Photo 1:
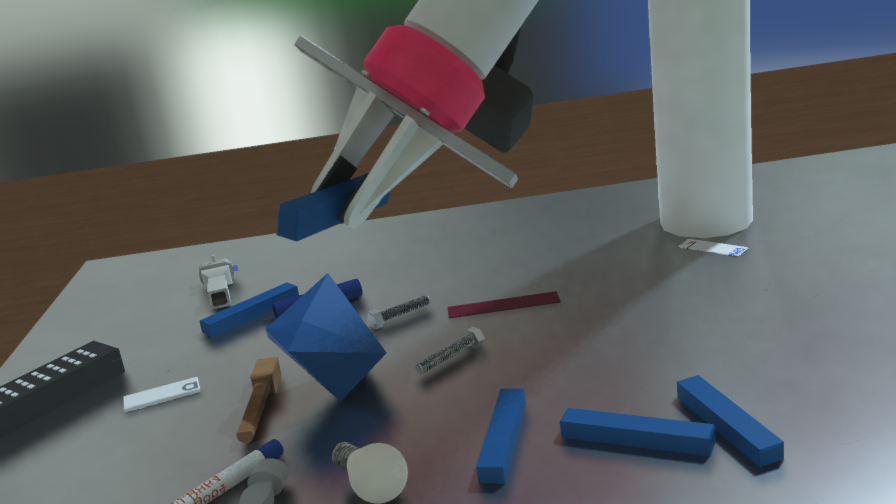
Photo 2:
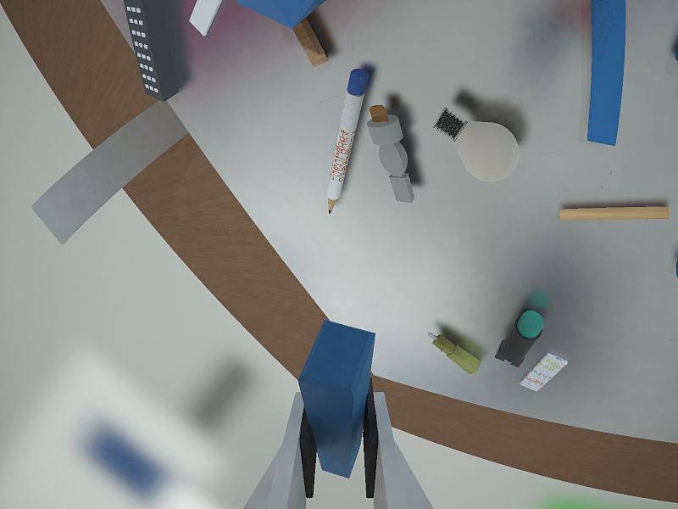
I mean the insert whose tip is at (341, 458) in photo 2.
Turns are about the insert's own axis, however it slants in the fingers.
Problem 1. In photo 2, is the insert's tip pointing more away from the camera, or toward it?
Away
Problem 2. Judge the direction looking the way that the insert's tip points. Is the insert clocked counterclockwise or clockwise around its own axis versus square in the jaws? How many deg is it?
Clockwise, 18.1°
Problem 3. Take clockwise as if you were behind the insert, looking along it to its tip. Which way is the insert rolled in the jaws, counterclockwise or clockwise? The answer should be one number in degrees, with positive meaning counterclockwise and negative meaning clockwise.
-18.1
